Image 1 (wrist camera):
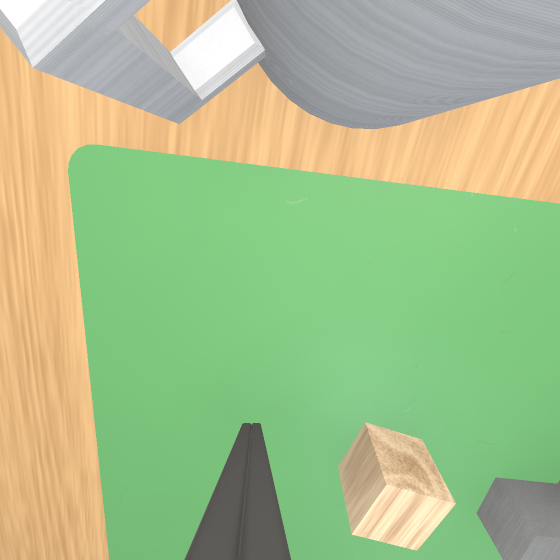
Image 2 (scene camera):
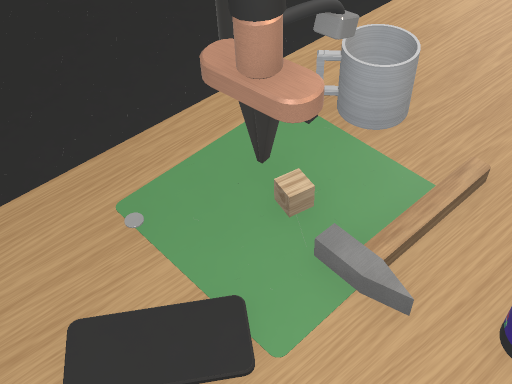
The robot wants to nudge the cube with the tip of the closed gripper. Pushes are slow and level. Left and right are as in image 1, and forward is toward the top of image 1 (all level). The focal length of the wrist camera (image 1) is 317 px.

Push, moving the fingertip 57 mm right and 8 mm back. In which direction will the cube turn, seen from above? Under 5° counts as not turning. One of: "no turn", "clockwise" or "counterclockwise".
clockwise

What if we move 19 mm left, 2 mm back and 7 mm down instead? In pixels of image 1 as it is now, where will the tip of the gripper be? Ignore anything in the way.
[211, 423]
